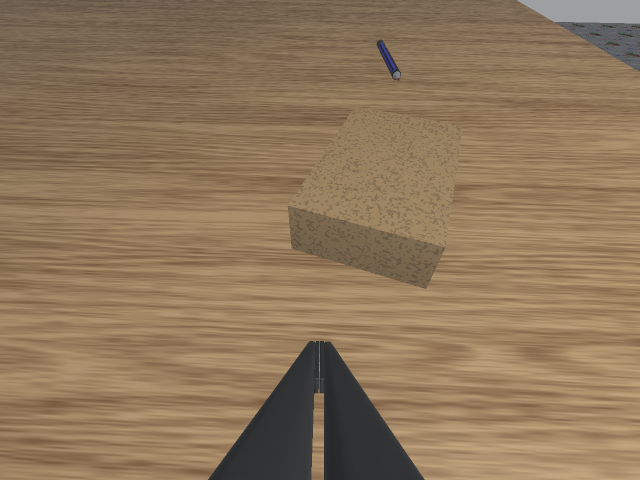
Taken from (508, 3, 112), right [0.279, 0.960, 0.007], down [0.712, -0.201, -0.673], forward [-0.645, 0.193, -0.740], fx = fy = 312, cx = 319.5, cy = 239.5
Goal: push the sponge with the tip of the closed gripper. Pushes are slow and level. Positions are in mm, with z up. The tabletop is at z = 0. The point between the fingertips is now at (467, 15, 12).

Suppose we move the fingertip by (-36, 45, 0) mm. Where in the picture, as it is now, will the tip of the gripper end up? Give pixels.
(397, 240)

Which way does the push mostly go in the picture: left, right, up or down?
up

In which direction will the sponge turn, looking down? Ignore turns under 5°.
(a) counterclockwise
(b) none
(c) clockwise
a
